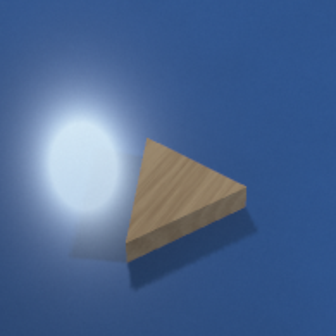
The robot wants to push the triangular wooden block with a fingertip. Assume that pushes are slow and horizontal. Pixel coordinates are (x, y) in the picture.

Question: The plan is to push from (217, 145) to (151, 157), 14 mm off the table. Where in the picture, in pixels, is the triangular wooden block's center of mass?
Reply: (173, 198)

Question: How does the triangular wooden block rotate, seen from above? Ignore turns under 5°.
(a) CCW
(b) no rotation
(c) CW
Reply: a
